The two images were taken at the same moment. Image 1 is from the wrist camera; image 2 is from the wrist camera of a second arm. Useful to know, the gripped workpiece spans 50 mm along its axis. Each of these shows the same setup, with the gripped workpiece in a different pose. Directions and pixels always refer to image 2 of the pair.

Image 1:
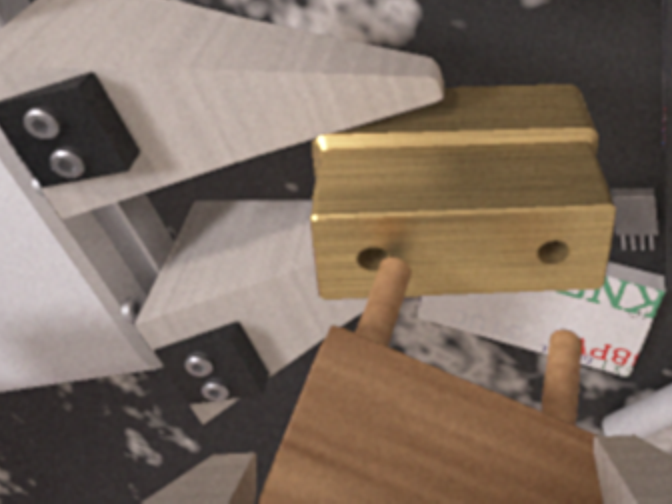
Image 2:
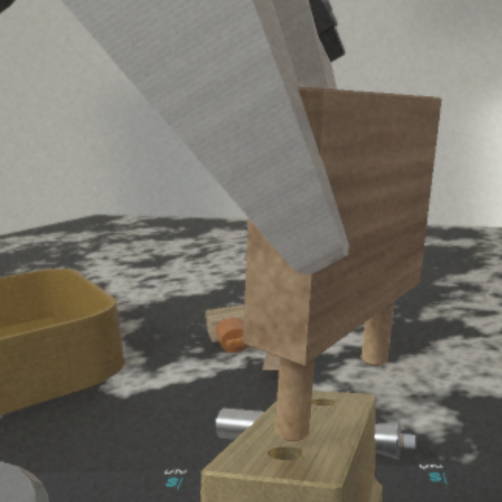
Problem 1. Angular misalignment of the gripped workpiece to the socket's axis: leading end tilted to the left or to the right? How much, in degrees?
3° left
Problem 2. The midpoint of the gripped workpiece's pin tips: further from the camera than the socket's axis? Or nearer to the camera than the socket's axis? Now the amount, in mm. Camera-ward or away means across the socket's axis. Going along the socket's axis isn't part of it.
1.7 mm further
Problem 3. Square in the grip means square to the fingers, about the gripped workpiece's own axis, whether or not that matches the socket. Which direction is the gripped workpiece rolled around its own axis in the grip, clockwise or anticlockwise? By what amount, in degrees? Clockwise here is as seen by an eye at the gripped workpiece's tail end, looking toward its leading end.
18° clockwise
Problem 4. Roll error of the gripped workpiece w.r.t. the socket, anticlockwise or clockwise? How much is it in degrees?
19° clockwise
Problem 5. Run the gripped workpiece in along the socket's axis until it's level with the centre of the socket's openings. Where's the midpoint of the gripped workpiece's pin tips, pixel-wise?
(338, 421)

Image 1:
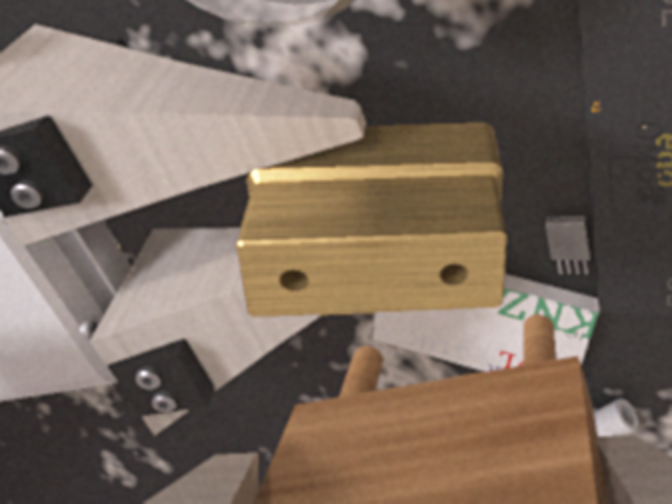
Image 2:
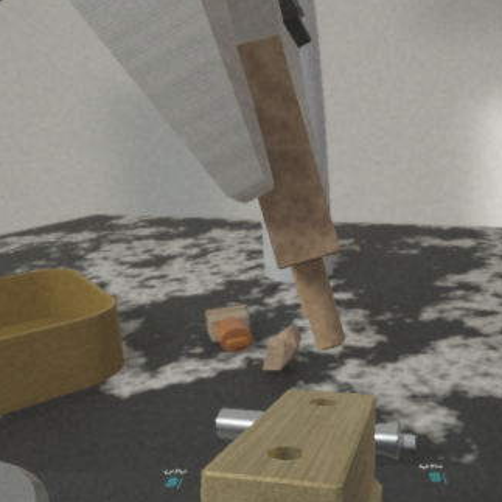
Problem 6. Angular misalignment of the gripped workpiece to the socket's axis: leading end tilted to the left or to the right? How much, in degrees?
17° right
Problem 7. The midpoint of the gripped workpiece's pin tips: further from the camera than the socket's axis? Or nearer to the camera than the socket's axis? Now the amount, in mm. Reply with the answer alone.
13.0 mm further
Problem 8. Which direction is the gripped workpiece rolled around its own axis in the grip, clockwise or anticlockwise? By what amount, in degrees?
15° anticlockwise
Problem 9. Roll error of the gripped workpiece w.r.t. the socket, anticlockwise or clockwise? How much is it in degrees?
16° anticlockwise
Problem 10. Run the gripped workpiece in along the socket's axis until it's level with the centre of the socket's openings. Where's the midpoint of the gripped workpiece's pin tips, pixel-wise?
(321, 403)

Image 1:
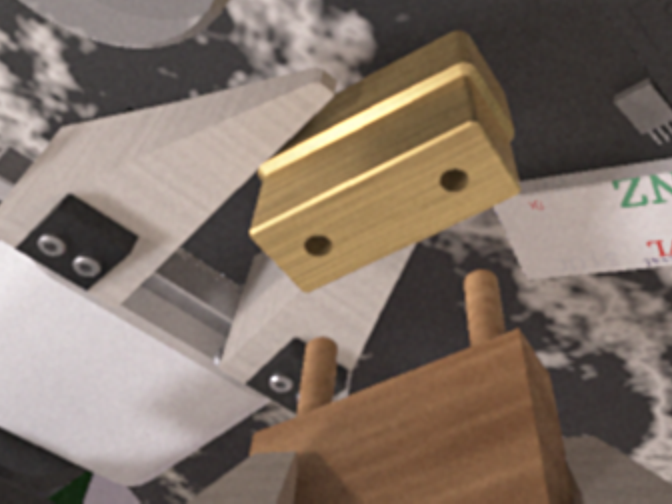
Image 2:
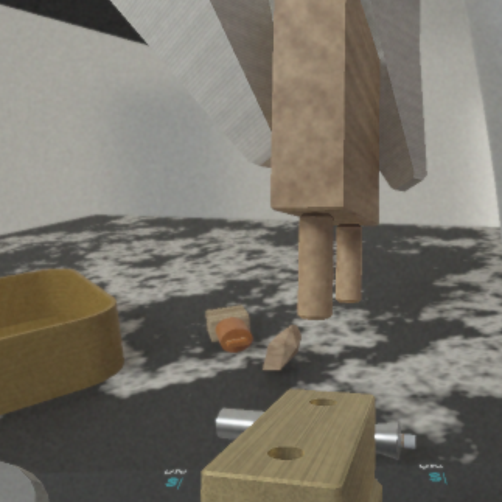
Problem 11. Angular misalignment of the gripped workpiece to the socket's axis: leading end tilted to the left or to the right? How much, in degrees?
0°
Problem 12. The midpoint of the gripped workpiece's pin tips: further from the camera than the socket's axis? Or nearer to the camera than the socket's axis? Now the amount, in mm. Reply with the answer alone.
0.2 mm nearer
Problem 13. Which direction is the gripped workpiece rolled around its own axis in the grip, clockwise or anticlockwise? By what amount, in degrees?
28° anticlockwise
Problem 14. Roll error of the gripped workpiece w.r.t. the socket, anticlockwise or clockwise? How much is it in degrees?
2° clockwise
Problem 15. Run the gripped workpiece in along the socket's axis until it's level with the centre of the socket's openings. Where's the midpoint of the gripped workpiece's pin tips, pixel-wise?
(332, 424)

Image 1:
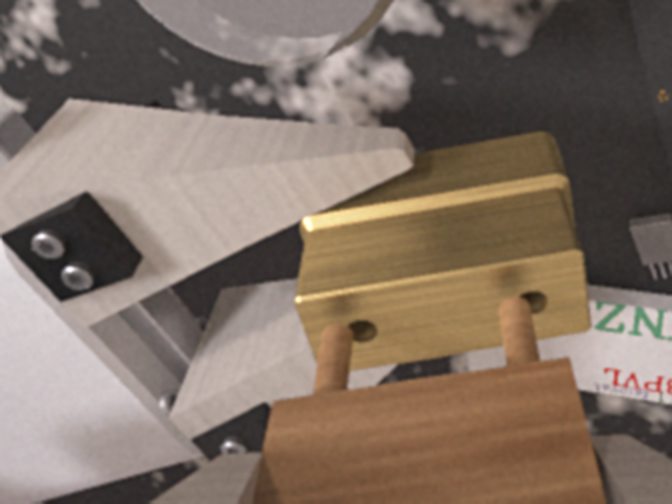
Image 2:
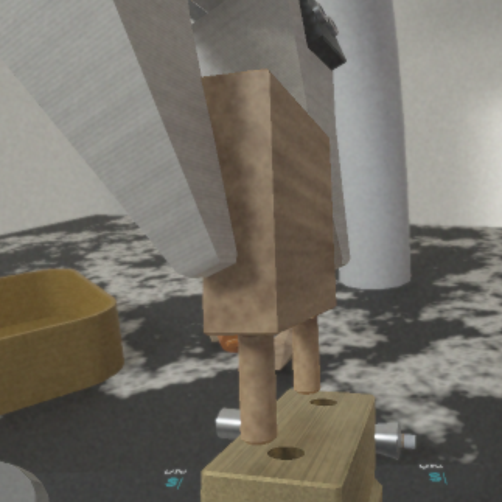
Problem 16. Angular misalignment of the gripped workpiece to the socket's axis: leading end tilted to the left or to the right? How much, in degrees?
3° right
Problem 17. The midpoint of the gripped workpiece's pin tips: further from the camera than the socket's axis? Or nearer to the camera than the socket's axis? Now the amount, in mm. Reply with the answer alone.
2.3 mm nearer
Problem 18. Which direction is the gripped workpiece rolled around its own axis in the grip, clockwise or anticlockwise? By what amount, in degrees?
9° anticlockwise
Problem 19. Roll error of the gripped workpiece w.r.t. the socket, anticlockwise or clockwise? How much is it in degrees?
1° clockwise
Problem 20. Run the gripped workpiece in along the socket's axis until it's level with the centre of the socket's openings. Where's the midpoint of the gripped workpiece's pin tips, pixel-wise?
(286, 427)

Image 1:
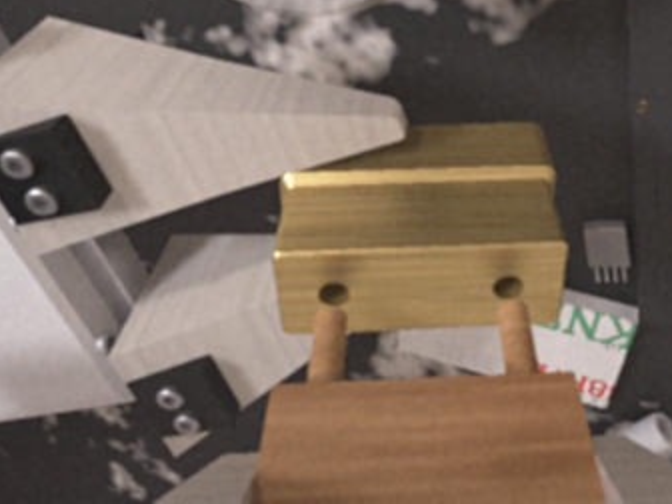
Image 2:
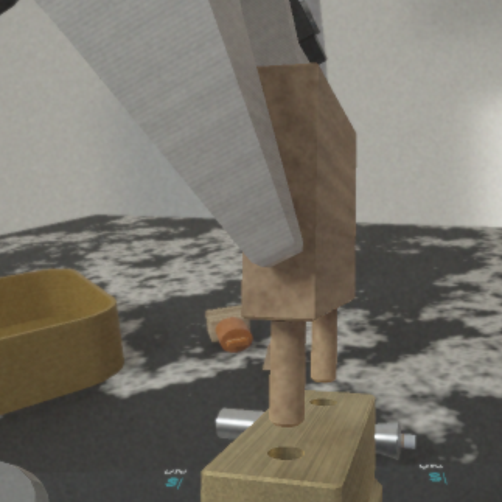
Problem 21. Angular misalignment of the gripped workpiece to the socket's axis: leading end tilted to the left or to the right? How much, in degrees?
0°
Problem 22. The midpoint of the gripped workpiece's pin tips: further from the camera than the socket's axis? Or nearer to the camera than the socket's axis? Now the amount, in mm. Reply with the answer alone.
0.0 mm
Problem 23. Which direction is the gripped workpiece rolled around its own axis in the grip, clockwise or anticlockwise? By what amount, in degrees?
0°
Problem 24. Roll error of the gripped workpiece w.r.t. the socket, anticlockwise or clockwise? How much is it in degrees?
0°
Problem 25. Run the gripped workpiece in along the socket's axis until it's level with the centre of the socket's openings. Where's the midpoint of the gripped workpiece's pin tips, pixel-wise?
(307, 423)

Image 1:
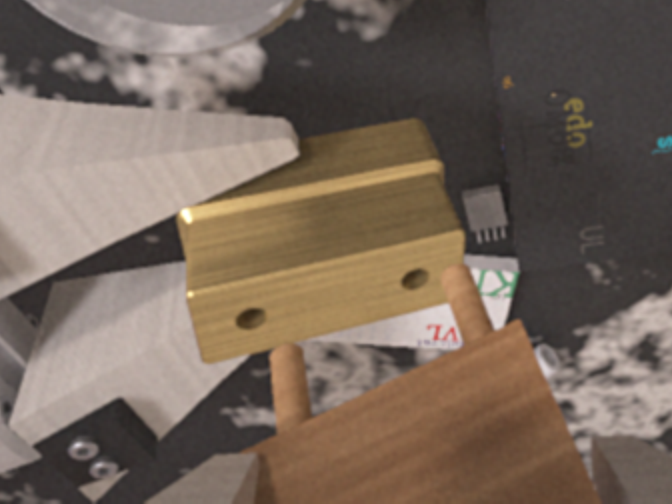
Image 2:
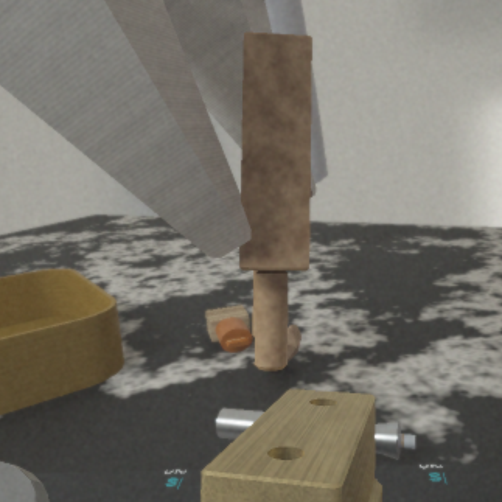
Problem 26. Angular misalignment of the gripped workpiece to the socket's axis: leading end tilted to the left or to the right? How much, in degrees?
0°
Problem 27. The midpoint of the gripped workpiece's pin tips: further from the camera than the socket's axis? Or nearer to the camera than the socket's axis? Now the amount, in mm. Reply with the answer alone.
6.3 mm further
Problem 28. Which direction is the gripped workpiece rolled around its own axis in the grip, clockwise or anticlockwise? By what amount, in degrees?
18° anticlockwise
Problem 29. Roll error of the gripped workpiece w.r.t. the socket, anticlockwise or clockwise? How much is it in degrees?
19° anticlockwise
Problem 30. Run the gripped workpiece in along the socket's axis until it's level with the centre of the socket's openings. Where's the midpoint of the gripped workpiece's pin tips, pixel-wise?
(265, 413)
